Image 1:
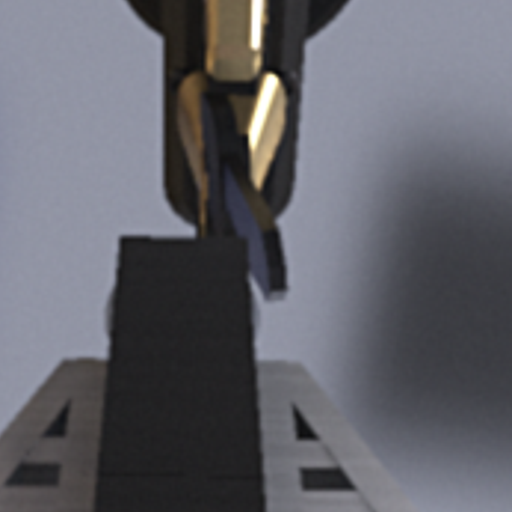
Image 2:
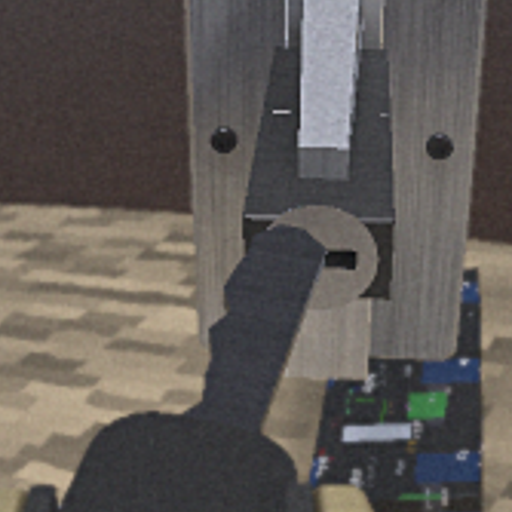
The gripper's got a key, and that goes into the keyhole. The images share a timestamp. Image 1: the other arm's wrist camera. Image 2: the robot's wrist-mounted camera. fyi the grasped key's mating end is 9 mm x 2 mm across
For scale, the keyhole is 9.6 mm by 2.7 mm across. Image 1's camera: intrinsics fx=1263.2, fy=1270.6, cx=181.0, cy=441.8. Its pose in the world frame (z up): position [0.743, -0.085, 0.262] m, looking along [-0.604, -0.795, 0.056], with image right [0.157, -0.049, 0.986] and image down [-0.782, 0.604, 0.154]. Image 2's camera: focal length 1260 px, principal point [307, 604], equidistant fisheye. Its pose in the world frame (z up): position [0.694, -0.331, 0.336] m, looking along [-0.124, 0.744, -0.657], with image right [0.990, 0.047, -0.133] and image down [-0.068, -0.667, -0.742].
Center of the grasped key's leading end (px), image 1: [277, 279]
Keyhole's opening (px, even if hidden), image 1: [182, 321]
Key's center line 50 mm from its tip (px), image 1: [216, 155]
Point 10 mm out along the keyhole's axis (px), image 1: [183, 268]
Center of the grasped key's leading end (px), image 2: [292, 233]
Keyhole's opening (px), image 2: [317, 258]
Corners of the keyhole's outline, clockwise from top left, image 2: [279, 248], [356, 250], [356, 269], [279, 266]
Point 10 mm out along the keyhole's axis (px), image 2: [314, 298]
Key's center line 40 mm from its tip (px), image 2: [190, 479]
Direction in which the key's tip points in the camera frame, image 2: [0.22, -0.75, 0.62]
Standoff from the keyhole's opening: 12.6 mm
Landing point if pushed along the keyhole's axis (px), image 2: [297, 186]
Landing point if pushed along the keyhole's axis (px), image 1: [284, 345]
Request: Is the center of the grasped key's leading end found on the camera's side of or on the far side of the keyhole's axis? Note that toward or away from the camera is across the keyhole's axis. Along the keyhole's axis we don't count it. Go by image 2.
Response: Camera's side
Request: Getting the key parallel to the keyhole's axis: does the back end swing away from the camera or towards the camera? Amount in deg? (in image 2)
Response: Towards, 7°
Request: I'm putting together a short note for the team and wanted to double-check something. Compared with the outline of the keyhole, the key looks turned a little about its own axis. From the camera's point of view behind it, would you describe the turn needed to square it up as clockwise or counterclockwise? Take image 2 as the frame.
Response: Counterclockwise
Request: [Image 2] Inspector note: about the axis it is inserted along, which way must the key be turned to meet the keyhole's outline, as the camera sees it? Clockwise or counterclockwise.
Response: counterclockwise
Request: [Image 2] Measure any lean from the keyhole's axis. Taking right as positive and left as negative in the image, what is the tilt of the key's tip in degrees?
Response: 10°
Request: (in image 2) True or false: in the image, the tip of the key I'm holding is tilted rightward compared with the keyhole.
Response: True
